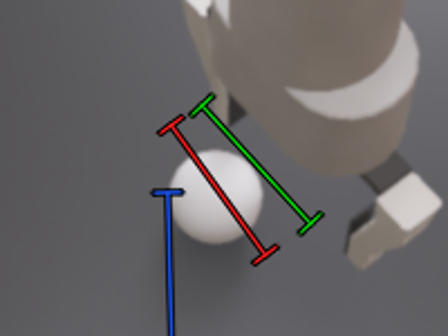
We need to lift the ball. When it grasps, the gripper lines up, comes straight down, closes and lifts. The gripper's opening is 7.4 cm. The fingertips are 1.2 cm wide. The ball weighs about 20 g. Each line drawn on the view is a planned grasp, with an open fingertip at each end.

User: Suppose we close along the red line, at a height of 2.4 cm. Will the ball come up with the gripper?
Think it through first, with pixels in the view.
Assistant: Open fingertips: (171, 125) and (265, 255)
Way in: clear.
The fingers overlap it by 1.6 cm from their tips.
Width at the pads: 3.8 cm
Once gripped, the pads press on it about 10° from head-on.
Weight: about 20 g
Center of mass: (215, 197), 0.2 cm horizontally from the middle of where it's gripped
The pads can hold that.
Answer: Yes.
